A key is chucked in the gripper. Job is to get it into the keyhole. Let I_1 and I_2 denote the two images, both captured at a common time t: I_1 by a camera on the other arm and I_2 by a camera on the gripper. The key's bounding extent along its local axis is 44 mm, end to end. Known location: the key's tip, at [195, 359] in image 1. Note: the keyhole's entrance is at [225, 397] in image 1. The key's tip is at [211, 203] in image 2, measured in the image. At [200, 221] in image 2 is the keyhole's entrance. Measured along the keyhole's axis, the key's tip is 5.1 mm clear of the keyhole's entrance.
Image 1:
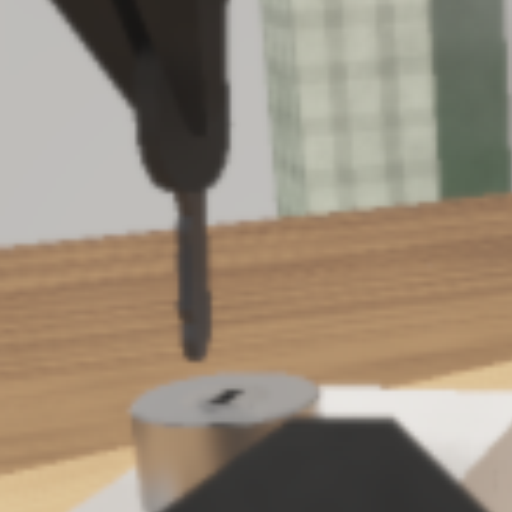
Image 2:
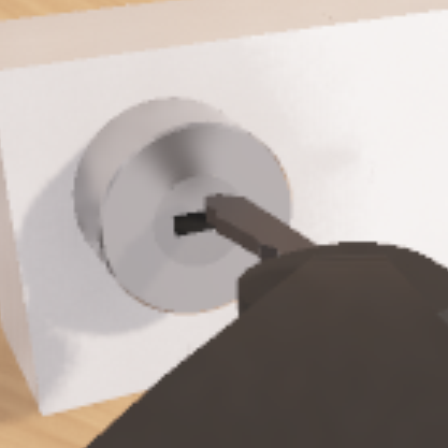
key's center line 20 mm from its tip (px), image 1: [189, 210]
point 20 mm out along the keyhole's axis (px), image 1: [212, 251]
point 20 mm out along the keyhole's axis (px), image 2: [255, 276]
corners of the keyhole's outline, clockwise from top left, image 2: [172, 216], [224, 206], [226, 226], [175, 236]
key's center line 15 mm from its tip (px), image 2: [267, 241]
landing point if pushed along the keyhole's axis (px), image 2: [198, 191]
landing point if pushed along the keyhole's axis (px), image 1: [199, 395]
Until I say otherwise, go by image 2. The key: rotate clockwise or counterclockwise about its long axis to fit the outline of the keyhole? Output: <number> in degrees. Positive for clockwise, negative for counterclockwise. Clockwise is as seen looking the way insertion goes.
-1
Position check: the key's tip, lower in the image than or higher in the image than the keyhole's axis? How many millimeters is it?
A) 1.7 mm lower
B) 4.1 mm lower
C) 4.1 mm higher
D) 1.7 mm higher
C
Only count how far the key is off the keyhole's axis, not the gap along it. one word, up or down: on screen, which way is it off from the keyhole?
up
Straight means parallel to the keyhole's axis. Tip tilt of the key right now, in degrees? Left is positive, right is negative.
+6°
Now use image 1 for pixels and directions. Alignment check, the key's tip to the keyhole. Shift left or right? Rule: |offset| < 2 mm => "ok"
right
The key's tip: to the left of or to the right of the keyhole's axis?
left
